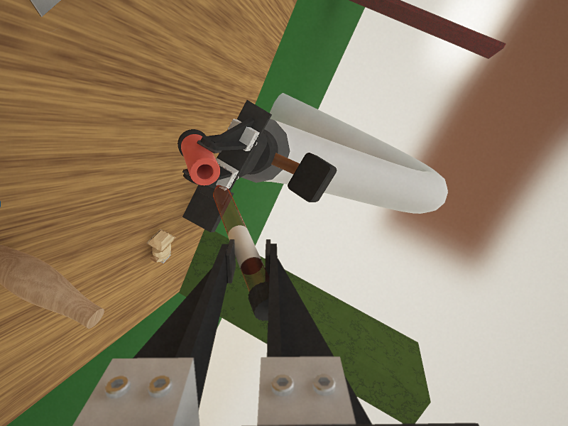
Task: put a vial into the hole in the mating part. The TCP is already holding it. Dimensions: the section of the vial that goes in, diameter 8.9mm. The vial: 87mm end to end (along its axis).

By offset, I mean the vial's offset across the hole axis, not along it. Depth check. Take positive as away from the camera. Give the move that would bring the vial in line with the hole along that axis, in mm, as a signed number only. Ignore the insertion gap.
+1.8
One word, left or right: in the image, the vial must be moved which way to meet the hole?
left
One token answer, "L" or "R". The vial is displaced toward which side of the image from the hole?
R
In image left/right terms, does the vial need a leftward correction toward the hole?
Yes
